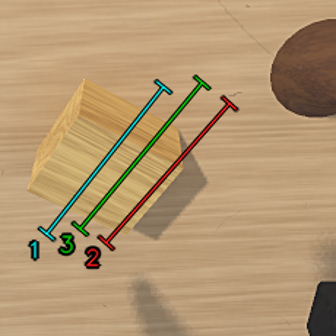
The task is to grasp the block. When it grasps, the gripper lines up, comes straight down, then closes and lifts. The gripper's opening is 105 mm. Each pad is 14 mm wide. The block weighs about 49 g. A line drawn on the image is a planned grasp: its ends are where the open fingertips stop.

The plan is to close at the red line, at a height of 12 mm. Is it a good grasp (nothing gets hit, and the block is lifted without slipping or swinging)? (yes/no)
yes
